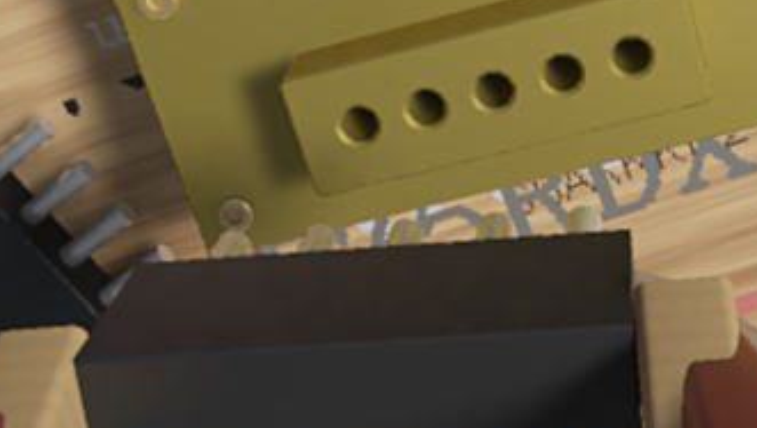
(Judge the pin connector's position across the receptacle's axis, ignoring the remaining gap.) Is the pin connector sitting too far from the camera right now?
Yes

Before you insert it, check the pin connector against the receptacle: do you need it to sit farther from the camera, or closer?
Closer

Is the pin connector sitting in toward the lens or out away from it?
out

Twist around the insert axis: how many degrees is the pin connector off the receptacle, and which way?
10°, clockwise

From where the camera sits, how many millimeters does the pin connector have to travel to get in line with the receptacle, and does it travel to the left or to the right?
5.0 mm, to the right
